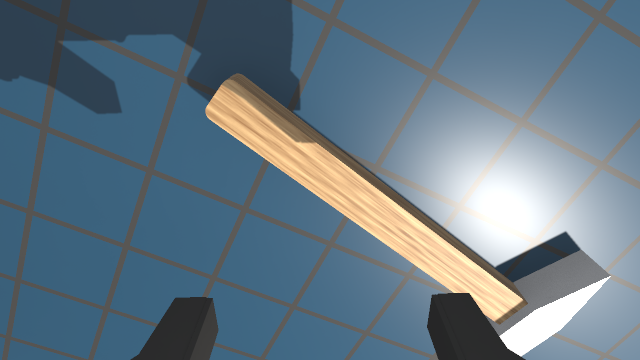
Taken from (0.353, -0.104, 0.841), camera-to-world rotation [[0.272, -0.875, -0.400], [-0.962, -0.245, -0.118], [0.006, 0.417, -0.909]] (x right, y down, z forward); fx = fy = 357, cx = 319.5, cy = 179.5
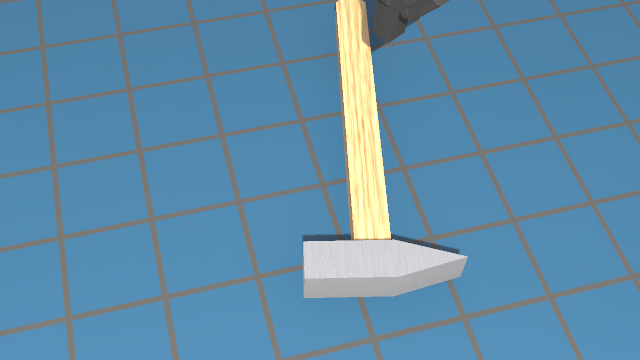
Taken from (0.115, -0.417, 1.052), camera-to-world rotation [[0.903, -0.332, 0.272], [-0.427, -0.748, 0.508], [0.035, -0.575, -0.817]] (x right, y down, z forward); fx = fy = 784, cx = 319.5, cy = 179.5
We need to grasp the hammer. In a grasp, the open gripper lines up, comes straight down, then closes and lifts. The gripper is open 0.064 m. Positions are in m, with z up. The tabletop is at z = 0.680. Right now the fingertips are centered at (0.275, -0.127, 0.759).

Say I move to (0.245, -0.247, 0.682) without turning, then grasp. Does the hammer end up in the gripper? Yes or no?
Yes

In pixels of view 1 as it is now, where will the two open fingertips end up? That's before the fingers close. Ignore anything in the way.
(451, 292) and (563, 290)

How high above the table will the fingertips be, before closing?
0.002 m
